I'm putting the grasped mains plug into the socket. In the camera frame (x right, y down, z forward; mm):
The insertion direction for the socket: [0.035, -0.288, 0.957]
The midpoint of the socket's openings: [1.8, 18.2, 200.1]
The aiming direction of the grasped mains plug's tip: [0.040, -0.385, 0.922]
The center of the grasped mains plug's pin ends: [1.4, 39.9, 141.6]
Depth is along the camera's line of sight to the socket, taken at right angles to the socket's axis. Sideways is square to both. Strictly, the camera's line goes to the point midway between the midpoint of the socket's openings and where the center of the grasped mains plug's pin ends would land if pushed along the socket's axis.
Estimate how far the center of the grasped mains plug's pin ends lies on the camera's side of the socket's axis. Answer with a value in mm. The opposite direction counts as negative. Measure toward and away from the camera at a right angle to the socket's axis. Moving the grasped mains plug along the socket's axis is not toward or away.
-3.8
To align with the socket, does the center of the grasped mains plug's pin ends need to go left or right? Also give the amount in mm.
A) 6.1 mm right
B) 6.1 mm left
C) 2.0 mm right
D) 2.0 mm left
D
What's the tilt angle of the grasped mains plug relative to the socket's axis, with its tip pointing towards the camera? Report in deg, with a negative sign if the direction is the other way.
6
